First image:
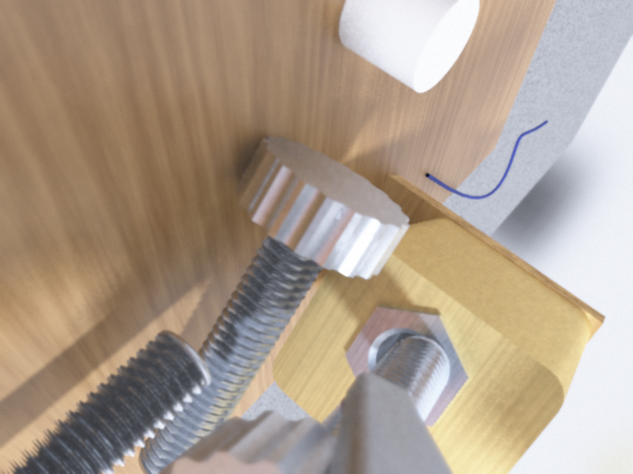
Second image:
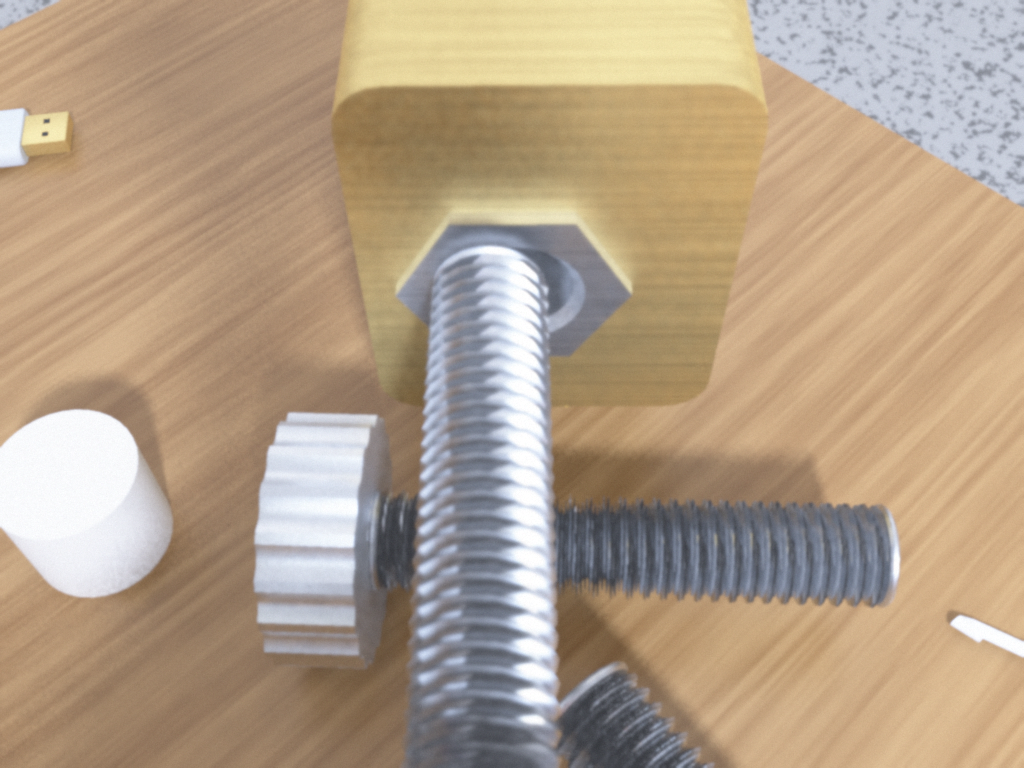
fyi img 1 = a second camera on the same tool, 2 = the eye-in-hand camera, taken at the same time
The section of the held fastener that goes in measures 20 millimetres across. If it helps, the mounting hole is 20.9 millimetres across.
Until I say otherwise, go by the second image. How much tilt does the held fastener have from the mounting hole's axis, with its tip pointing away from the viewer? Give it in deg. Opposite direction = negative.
5.0

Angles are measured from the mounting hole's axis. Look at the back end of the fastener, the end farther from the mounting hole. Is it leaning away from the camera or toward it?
Toward it

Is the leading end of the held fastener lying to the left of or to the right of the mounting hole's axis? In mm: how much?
left, 4.1 mm

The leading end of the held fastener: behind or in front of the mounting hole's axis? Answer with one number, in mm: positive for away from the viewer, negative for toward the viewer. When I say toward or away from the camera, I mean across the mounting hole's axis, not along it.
-3.7

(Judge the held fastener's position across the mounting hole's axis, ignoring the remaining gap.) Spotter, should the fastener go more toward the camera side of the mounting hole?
No

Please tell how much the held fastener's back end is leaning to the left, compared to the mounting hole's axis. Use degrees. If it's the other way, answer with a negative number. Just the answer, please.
-0.2
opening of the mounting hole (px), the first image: (404, 366)
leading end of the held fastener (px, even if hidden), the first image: (419, 365)
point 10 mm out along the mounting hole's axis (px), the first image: (393, 374)
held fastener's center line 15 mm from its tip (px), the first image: (407, 381)
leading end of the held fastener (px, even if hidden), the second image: (489, 285)
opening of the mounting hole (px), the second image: (513, 295)
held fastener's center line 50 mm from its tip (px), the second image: (485, 536)
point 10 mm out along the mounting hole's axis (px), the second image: (513, 341)
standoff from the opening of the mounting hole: 0.9 mm
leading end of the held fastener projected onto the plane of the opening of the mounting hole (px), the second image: (489, 281)
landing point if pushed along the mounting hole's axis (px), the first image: (420, 364)
